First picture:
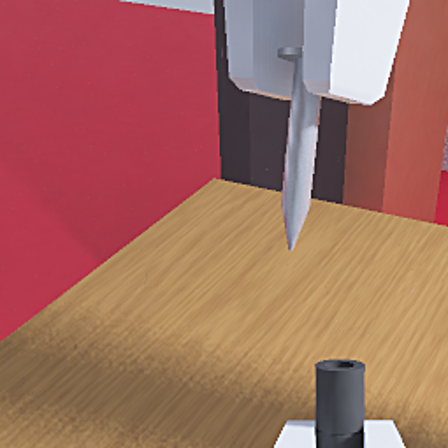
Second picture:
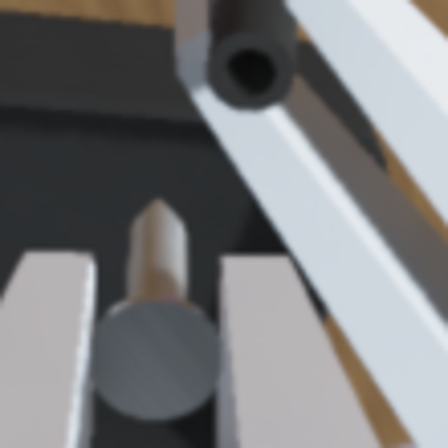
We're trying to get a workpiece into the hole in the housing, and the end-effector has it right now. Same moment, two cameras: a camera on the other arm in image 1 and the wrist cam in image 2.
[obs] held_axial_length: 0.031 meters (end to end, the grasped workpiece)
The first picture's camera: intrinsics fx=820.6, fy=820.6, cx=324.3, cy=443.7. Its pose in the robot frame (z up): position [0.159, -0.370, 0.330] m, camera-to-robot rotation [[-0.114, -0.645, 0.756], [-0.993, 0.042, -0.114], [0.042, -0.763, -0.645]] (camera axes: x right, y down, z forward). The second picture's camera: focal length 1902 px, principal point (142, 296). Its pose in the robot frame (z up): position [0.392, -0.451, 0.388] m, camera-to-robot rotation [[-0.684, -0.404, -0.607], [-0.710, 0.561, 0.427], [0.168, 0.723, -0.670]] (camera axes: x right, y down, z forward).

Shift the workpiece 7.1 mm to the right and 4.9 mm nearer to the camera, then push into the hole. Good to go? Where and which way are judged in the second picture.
No. Swing the workpiece's back end 3.8° to the left and 6.0° further from the camera, pivoting on its tip. Then make that move, and guide it straight in.
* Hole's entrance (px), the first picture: (339, 364)
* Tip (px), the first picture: (290, 250)
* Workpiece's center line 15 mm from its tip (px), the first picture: (300, 158)
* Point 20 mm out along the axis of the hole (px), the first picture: (340, 249)
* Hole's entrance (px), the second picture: (249, 73)
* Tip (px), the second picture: (157, 202)
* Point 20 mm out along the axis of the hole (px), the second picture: (240, 167)
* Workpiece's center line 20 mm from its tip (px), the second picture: (156, 298)
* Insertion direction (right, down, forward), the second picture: [0.09, -0.53, 0.84]
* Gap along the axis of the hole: 19.9 mm
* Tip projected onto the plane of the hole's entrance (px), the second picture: (174, 106)
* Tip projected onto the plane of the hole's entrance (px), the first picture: (292, 363)
